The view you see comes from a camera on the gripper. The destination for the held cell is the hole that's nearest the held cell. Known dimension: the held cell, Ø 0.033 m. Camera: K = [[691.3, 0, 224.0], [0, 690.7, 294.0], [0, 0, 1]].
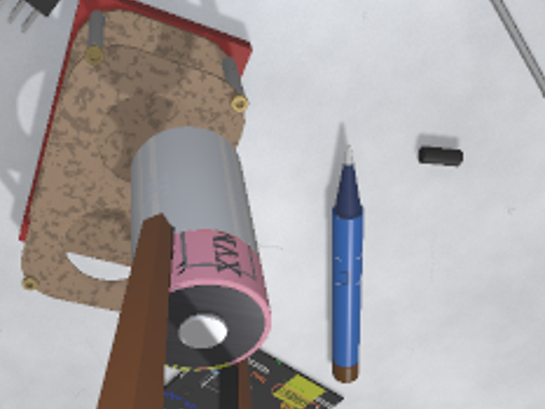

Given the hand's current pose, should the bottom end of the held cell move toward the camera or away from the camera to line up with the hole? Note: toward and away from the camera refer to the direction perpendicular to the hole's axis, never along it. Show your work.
Tip at (186, 173), hole at (148, 143)
Gap along the axis ≈ 29.4 mm
Pushed straight in, it lands at (180, 127)
Its miss has a component of 14.2 px toward the camera
Scale that way ≈ 2.74 px/mm
Offset = 14.2 / 2.74 = 5.2 mm
Answer: away

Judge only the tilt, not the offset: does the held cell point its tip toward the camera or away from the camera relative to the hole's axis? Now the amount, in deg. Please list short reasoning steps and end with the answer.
Tip at (186, 173)
50 mm back along its center line: (199, 295)
If it were straight, that would be at (200, 281)
The difference has a component of 14.2 px away from the camera
At about 3.1 px/mm, that's 14.2 / 3.1 = 4.6 mm
Its rear end leans asin(4.6 / 50) = 5° that way, so its tip points toward the camera
Answer: toward, 5°

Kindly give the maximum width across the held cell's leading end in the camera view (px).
111 px

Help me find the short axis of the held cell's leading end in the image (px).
90 px

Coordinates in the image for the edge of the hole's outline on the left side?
(97, 147)

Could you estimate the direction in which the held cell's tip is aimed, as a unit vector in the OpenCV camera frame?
[-0.10, -0.72, 0.69]

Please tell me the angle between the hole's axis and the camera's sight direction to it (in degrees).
29°

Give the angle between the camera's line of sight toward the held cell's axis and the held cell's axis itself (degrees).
37°

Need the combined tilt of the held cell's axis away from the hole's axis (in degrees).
5°
